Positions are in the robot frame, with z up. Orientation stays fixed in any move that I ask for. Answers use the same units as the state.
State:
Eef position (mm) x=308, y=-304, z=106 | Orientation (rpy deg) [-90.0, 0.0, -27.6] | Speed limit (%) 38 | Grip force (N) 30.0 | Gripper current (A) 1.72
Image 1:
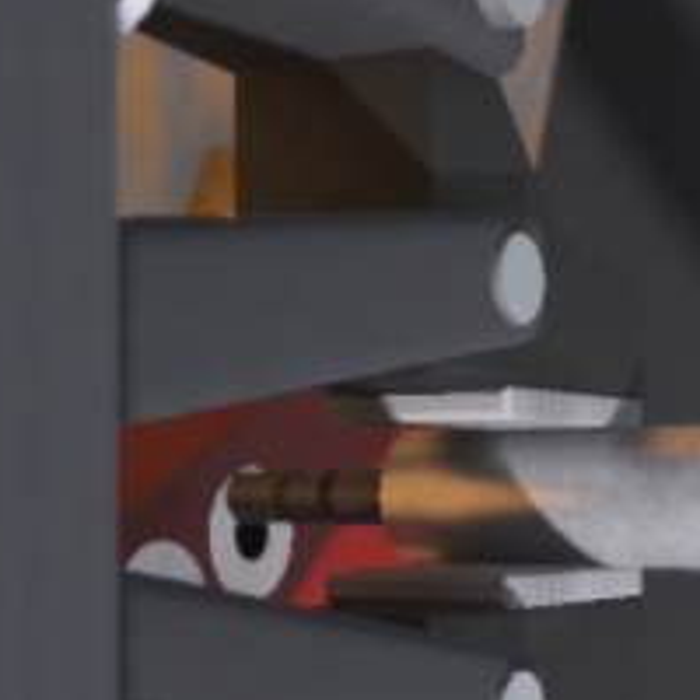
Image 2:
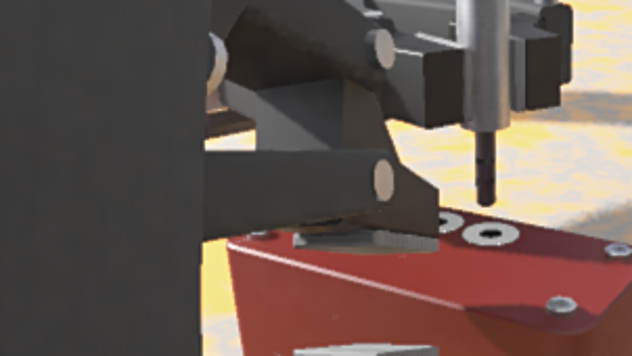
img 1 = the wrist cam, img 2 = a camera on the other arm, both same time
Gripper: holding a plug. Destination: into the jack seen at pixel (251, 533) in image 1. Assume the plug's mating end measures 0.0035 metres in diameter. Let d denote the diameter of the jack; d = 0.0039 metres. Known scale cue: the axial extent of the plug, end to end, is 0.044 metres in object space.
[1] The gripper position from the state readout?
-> x=308, y=-304, z=106
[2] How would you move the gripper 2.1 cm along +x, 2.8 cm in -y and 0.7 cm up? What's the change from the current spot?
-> x=21, y=-28, z=7
